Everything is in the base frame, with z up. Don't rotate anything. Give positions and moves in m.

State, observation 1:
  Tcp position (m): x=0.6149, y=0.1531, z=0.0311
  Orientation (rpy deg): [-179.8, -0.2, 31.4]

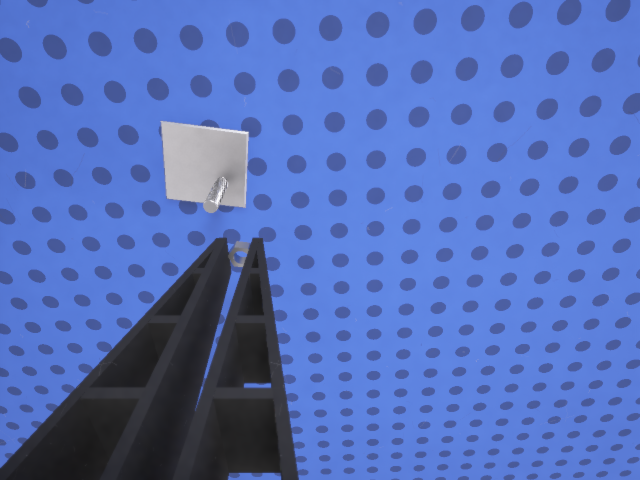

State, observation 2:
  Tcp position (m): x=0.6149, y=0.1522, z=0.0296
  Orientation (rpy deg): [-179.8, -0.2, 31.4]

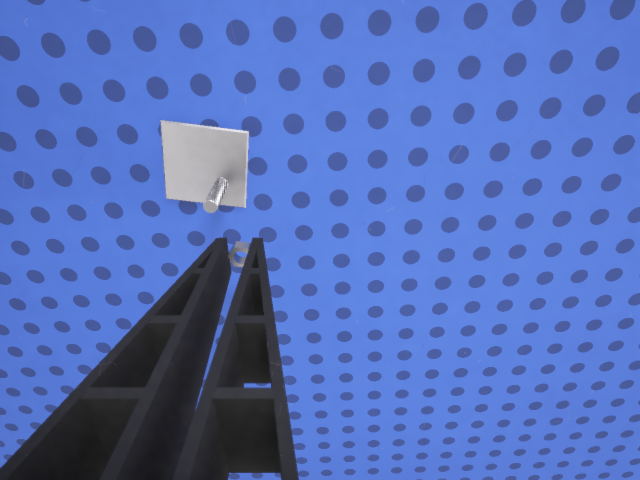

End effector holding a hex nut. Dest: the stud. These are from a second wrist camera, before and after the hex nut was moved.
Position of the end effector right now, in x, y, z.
x=0.6149, y=0.1522, z=0.0296
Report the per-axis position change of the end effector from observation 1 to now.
x=0.0000, y=-0.0009, z=-0.0015
